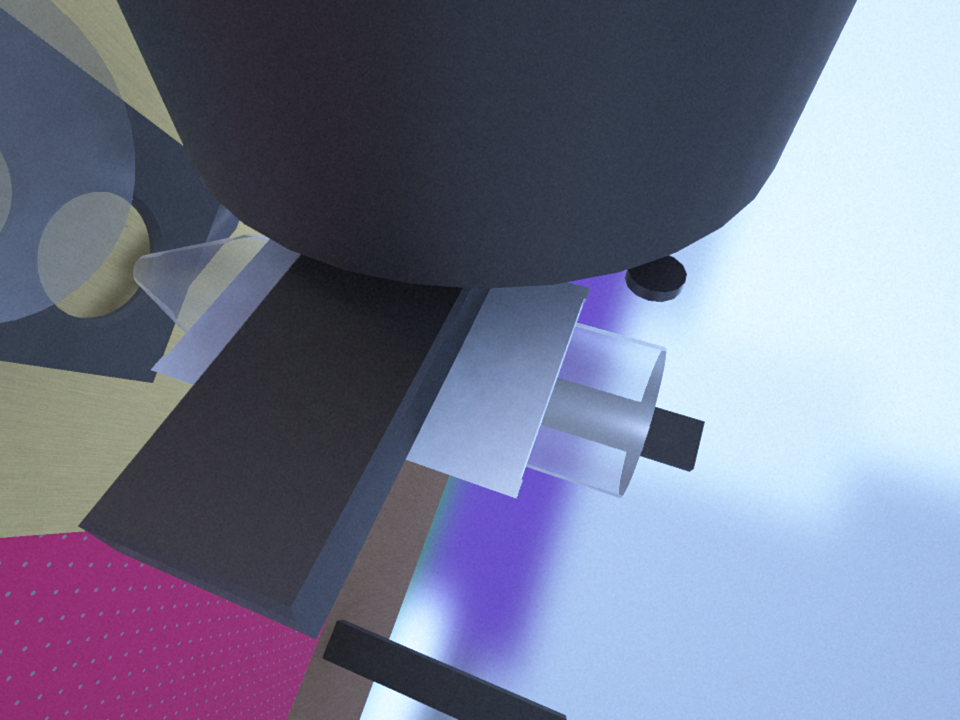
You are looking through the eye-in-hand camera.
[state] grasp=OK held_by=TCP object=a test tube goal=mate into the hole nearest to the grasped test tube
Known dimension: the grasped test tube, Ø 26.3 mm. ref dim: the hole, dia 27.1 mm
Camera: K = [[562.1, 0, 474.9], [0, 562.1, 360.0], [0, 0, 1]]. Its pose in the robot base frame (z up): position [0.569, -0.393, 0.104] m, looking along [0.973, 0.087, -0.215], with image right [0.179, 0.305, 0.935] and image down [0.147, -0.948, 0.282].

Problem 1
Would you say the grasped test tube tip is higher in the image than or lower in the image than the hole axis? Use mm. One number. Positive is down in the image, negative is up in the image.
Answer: -0.1
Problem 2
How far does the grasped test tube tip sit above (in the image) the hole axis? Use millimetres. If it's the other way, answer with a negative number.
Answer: 0.1
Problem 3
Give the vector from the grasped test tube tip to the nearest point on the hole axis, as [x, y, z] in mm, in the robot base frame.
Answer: [0.1, -0.1, 0.0]
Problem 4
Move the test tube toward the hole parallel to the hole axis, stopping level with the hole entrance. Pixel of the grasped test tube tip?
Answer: x=106, y=258
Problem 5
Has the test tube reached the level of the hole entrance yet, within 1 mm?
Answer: No
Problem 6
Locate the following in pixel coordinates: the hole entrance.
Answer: x=106, y=258
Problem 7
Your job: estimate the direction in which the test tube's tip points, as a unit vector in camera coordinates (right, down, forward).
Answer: [-0.94, -0.28, 0.21]
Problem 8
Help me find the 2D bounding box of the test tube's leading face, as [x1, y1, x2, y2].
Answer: [132, 254, 159, 285]
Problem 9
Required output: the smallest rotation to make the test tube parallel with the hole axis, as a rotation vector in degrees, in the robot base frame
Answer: [0, 0, 0]
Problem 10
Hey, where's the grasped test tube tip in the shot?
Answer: x=146, y=270
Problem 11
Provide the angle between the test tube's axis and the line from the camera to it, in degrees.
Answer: 47
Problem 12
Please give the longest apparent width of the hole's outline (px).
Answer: 129
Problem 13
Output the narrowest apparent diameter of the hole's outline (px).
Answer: 113
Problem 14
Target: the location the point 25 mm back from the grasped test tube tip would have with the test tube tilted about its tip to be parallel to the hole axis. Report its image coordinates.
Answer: x=249, y=301
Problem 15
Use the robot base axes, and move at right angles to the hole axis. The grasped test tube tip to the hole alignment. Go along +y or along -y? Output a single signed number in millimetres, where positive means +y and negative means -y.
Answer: -0.1
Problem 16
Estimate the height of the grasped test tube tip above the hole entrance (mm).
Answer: 10.4
